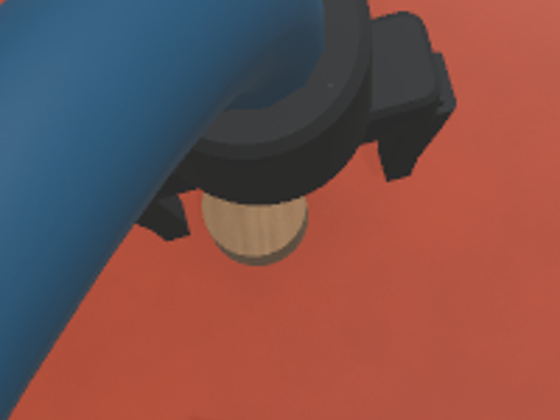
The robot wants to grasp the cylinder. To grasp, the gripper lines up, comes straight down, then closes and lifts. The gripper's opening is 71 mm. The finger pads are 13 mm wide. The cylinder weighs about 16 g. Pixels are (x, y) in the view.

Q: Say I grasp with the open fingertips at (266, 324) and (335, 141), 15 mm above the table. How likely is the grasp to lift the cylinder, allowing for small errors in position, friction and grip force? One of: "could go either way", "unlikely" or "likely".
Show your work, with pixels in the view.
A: Way in: clear.
The fingers overlap it by 10 mm from their tips.
They meet a corner or a slope.
That's too steep for friction to hold.
Answer: unlikely
